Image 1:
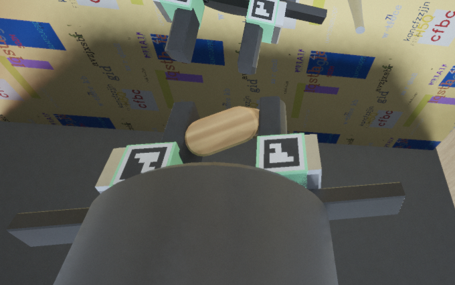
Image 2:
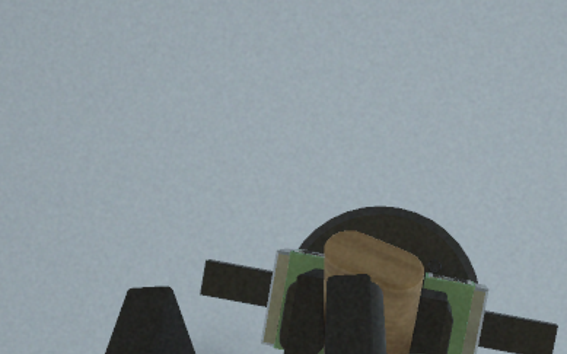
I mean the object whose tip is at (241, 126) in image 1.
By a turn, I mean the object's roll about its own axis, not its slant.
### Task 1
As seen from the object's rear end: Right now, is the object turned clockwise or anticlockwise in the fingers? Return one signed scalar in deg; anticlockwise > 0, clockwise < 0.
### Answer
16
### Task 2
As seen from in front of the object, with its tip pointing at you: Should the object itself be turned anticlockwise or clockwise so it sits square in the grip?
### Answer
Anticlockwise
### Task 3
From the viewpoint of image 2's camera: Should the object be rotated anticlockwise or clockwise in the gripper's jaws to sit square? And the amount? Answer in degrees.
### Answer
Anticlockwise, 16°
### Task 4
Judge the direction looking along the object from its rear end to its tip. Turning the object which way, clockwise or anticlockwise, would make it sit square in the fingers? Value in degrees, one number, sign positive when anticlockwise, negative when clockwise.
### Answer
-16
